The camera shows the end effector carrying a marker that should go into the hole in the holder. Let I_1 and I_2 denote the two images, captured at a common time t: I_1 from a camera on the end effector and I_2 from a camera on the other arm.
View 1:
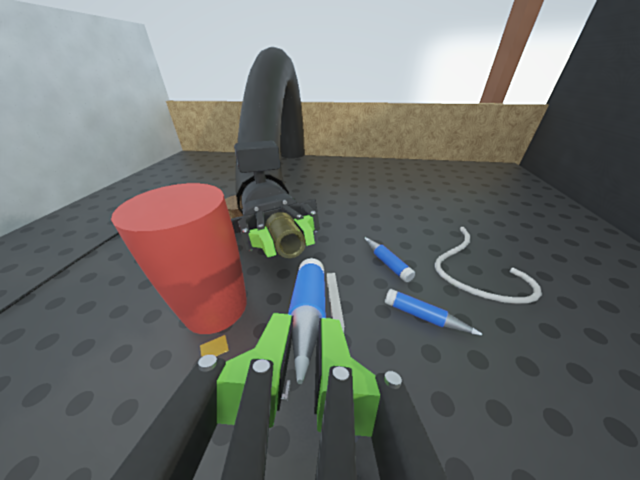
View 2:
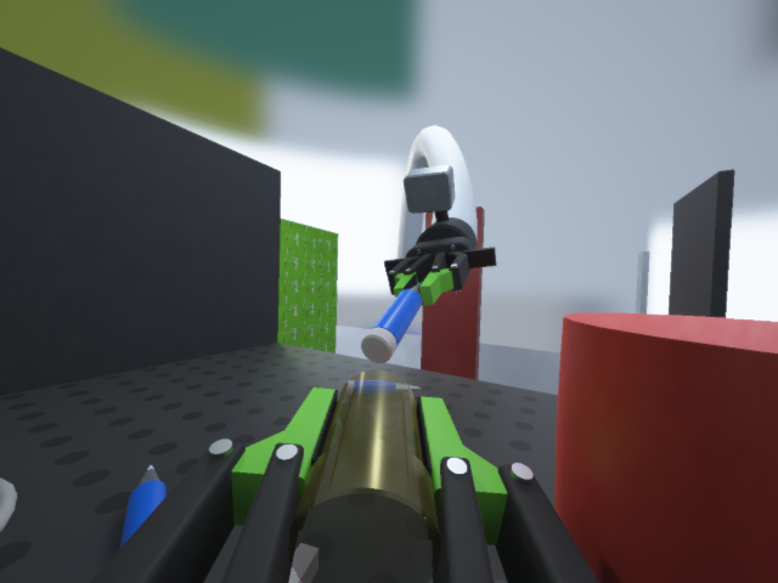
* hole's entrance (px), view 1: (291, 244)
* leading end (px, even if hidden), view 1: (311, 269)
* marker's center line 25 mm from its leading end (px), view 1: (310, 285)
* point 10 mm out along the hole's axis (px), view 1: (294, 249)
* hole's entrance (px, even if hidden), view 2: (376, 403)
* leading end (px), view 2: (375, 350)
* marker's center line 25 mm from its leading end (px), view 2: (391, 326)
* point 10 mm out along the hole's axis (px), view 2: (378, 388)
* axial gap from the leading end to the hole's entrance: 46 mm
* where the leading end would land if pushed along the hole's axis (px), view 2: (367, 404)
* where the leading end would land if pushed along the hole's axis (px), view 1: (294, 244)
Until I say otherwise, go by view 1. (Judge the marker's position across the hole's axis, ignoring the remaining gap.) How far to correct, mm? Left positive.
3 mm
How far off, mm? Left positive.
-3 mm
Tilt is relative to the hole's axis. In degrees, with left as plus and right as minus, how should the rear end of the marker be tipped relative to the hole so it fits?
-20°
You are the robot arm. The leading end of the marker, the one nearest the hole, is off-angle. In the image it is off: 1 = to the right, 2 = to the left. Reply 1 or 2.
1
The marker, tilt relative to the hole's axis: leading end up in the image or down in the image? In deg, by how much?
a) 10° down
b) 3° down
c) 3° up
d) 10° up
a
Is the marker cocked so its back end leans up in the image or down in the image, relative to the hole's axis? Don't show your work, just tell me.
up
